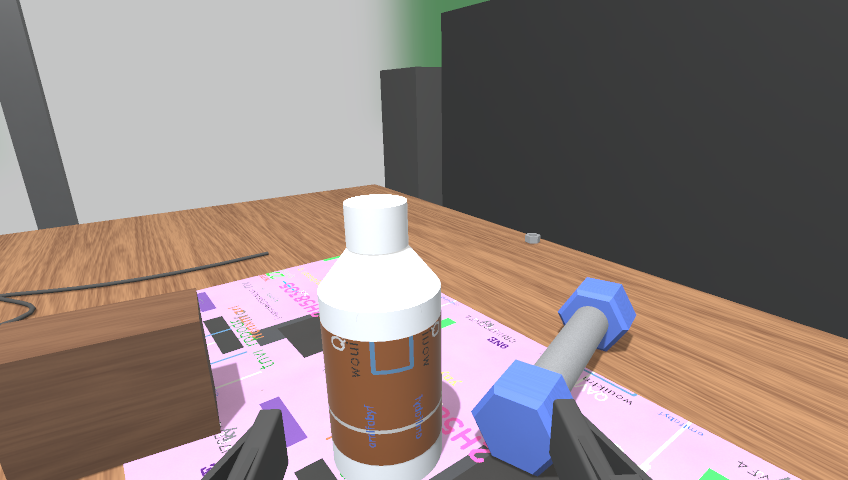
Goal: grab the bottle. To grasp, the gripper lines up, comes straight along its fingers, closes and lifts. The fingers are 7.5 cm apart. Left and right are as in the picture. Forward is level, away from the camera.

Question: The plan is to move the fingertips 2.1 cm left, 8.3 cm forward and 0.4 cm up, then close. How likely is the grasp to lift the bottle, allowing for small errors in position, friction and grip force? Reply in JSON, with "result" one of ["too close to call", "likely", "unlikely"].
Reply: {"result": "likely"}

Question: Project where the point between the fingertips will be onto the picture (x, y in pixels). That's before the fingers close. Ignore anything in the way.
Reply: (374, 294)
